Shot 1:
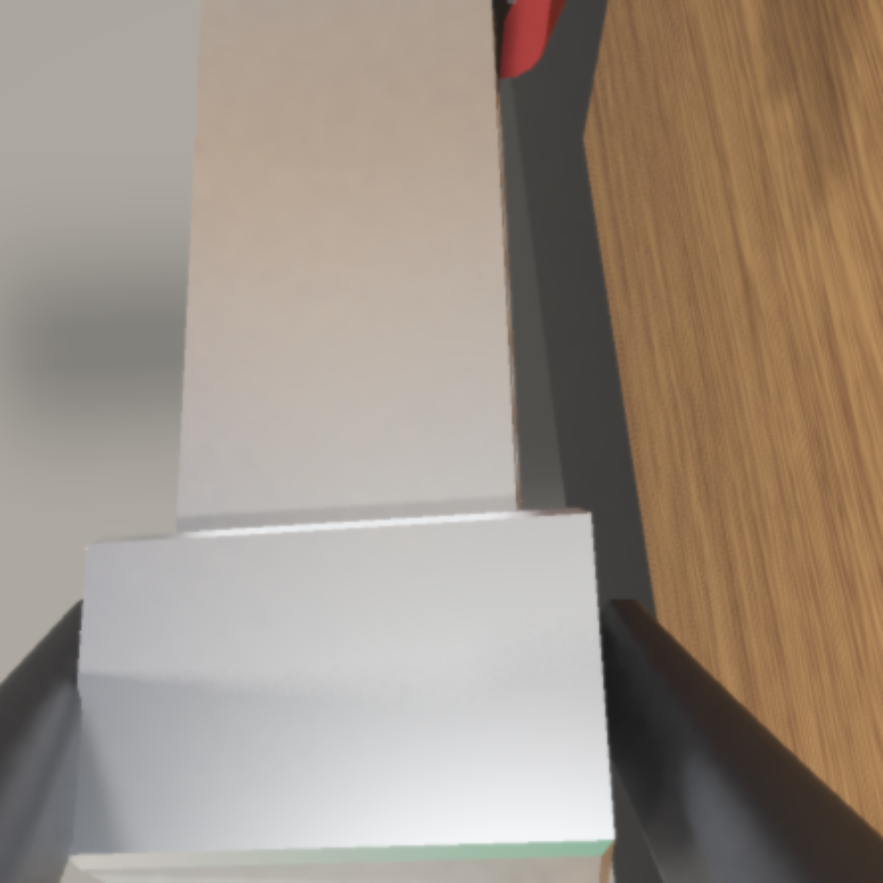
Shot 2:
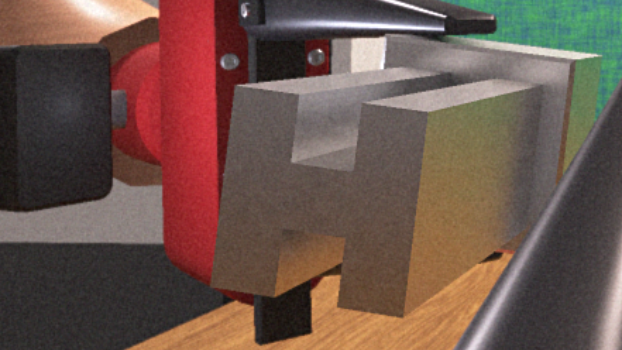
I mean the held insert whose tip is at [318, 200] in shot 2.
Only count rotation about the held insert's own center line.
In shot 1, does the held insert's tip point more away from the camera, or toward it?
away
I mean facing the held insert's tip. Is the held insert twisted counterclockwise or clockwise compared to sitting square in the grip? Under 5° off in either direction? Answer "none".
clockwise
